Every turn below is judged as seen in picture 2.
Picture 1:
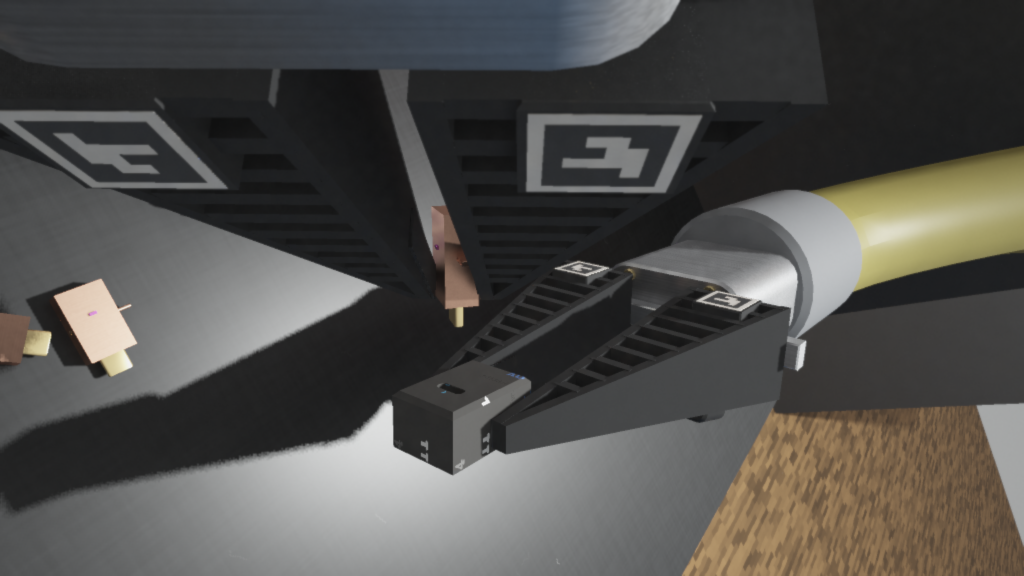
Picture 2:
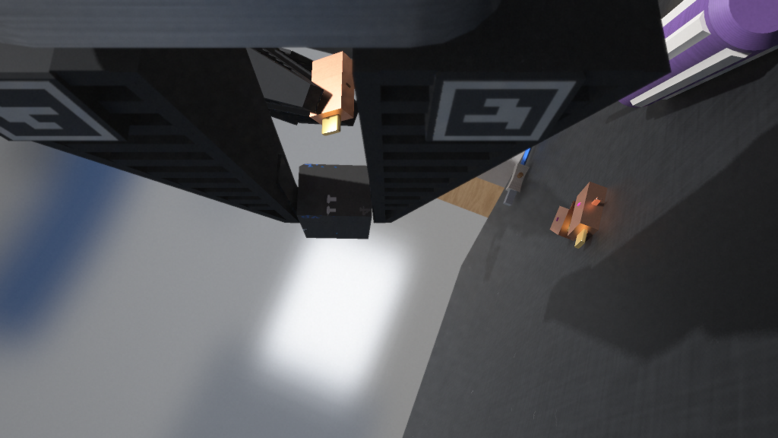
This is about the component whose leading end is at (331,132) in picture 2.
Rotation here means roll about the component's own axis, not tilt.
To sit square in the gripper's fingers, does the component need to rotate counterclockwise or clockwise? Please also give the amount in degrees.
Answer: counterclockwise, 20.0°
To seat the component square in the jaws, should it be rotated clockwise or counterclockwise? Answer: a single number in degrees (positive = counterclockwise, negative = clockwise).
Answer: 20.0
